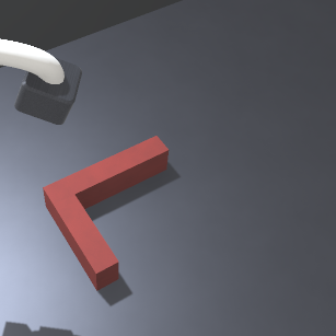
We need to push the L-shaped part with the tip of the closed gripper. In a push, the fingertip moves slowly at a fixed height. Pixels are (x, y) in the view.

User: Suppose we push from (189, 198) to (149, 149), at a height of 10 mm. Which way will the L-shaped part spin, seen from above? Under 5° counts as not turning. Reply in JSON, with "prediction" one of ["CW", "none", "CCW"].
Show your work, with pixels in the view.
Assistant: In the view, it goes mostly up.
The center of mass is at (99, 201).
The push's line passes right of the center of mass.
Pushing up, right of the center of mass, turns it counterclockwise.
Answer: {"prediction": "CCW"}
